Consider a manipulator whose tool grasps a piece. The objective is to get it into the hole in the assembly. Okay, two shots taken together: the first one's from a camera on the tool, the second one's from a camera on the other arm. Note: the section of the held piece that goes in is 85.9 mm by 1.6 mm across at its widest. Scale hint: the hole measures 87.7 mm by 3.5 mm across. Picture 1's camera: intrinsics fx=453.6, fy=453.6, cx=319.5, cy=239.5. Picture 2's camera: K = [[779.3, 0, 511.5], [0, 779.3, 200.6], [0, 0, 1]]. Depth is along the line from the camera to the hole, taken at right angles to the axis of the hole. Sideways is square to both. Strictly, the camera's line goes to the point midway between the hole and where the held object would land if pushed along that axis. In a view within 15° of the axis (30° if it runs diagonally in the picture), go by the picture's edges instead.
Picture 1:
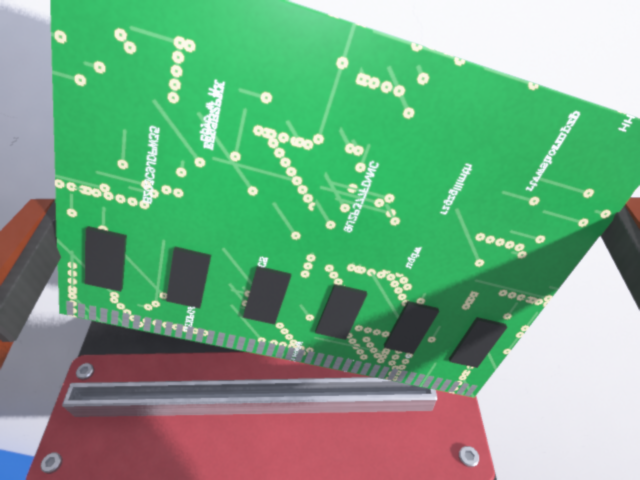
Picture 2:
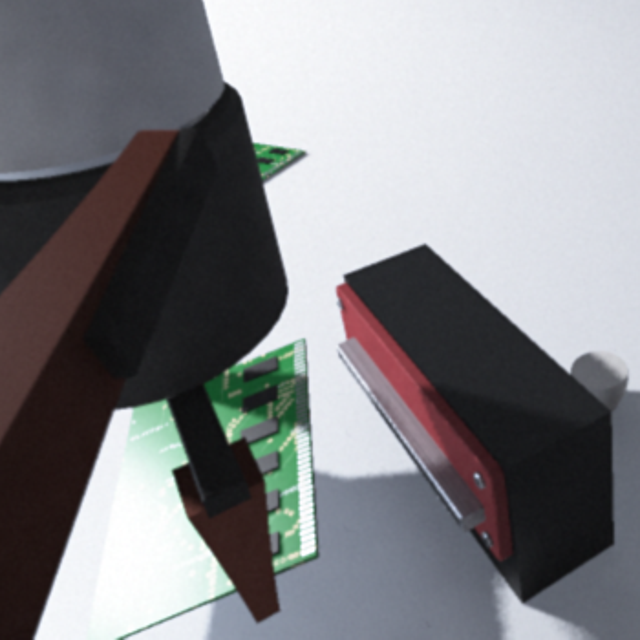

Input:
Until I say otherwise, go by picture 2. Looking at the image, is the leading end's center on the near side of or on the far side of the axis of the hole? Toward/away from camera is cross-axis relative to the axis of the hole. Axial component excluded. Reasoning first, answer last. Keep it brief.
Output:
Picture 2: leading end at [310, 431], hole at [390, 426]
Picture 1: leading end at [282, 356], hole at [248, 390]
Let g be the gap along the axis, d the offset away from picture 2's camera, and s the offset downward in picture 2
s ≈ -9.0 mm
In picture 2 it looks 22.2 mm out along the axis: 0.98 g + 0.21 d = 22.2
In picture 1 it looks 8.4 mm across the axis (right is positive): 0.94 d - 0.34 s = 8.4
Solving: g = 21.4 mm, d = 5.7 mm
So: Far side

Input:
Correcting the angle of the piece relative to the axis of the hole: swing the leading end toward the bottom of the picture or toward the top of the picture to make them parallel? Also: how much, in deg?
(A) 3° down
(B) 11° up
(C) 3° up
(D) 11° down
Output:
C

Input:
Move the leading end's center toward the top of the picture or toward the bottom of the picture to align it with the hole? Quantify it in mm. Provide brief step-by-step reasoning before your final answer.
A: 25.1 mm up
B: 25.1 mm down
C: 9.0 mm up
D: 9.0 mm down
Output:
Leading end at [310, 431], hole at [390, 426]
Gap along the axis ≈ 21.6 mm
Pushed straight in, it lands at [375, 401]
Its miss has a component of 29.2 px toward the top of the picture
Scale that way ≈ 3.25 px/mm
Offset = 29.2 / 3.25 = 9.0 mm
So: D

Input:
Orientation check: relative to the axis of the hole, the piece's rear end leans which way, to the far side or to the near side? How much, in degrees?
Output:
Far side, 23°

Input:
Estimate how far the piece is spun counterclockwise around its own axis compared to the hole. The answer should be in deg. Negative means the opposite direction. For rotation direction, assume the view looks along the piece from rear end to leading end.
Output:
-2

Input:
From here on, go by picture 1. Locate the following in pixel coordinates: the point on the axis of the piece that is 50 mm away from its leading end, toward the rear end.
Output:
[367, 129]

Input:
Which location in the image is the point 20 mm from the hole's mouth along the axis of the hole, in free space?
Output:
[234, 349]

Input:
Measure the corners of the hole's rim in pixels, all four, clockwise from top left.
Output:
[74, 386], [427, 380], [430, 394], [69, 400]

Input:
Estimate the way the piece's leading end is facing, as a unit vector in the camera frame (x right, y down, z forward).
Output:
[-0.29, 0.79, 0.54]

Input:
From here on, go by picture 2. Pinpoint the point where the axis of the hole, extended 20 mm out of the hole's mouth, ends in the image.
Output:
[329, 456]

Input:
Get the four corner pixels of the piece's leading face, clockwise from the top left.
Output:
[305, 341], [306, 344], [318, 550], [316, 547]

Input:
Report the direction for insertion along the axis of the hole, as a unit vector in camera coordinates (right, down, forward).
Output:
[0.84, -0.32, 0.44]

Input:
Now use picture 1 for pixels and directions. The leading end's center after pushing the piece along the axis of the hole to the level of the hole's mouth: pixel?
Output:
[290, 400]
